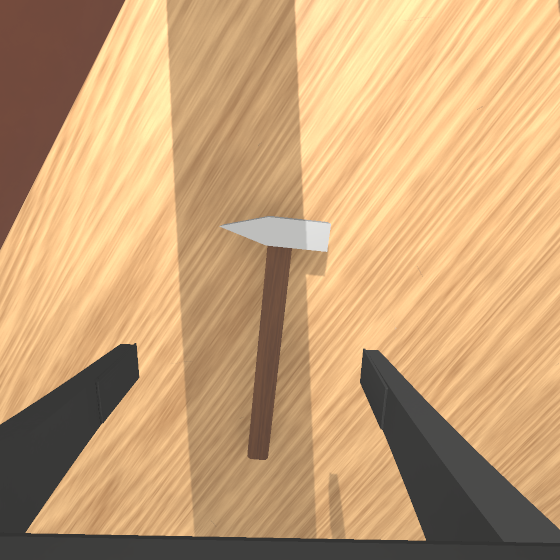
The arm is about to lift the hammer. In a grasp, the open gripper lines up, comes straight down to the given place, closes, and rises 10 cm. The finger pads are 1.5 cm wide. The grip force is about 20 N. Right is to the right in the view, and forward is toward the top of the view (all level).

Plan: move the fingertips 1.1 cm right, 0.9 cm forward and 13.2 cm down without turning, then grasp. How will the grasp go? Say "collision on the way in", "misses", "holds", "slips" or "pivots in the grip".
holds

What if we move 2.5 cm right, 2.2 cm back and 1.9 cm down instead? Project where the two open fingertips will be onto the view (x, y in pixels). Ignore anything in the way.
[212, 383] and [400, 388]

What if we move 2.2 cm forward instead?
[132, 308] and [364, 314]
